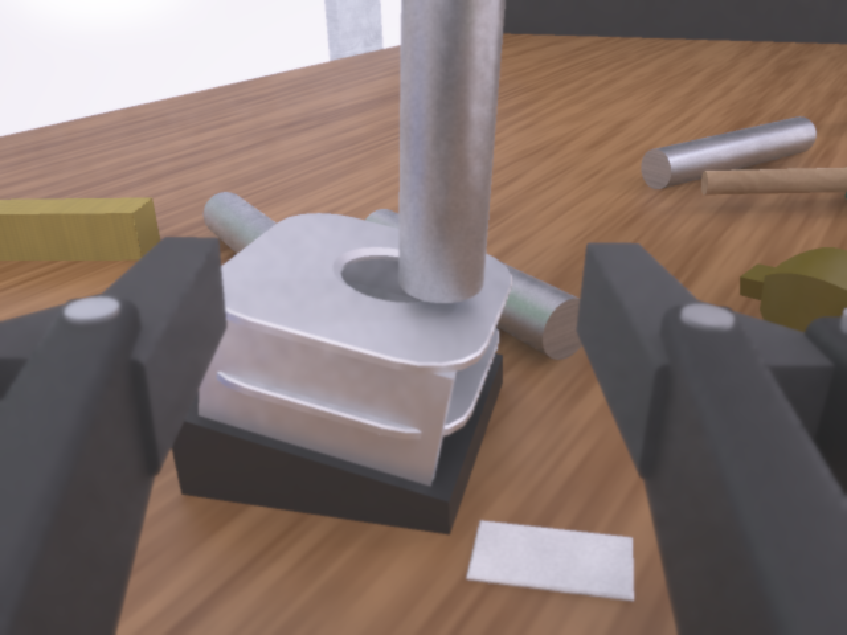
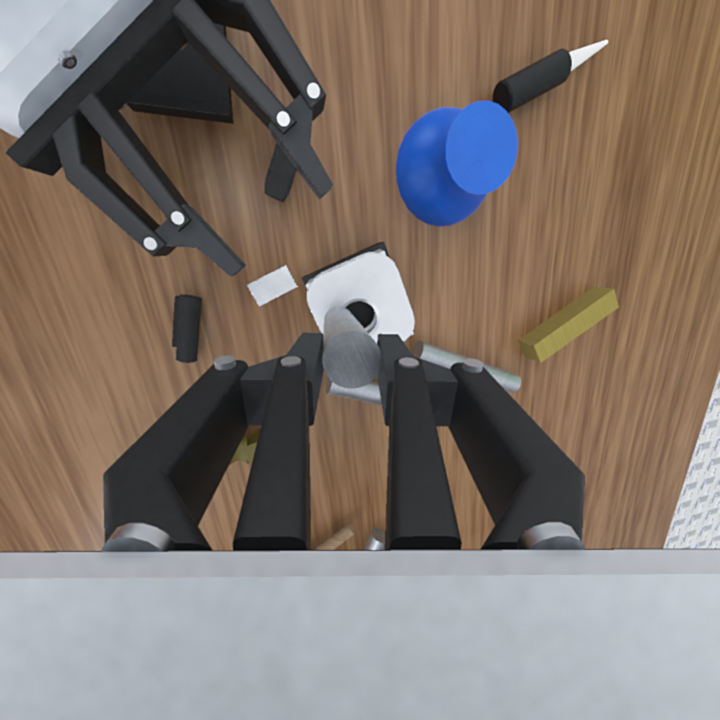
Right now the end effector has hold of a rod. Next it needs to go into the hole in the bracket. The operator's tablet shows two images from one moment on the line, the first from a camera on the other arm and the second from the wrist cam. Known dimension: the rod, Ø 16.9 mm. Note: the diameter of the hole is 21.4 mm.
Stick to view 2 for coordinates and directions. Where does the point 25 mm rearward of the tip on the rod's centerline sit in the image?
(340, 327)
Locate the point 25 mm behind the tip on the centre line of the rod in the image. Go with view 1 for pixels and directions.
(446, 161)
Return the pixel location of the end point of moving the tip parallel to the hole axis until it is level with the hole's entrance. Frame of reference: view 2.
(338, 319)
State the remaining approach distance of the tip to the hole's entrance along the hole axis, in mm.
3.5 mm
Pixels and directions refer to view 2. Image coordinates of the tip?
(338, 321)
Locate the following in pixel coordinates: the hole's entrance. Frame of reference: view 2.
(359, 319)
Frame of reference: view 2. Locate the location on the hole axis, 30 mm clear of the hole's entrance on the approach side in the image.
(361, 334)
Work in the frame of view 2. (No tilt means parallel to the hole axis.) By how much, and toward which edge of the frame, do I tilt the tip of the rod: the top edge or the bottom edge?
8° toward the top edge
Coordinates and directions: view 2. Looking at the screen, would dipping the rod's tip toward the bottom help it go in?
No
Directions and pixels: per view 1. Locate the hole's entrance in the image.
(392, 273)
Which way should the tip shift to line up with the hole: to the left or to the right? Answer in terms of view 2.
Right
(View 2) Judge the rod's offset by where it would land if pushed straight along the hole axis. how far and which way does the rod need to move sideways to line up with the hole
12.0 mm right
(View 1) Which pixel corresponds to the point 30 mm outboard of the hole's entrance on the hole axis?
(414, 132)
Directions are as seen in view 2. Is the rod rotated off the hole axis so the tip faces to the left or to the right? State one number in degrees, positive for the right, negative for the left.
-3
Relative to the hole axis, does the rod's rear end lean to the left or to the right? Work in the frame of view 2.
Right
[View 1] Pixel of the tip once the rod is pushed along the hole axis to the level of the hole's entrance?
(438, 296)
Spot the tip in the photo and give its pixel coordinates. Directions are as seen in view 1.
(441, 280)
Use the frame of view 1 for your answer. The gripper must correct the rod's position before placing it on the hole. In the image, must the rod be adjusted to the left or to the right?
To the left
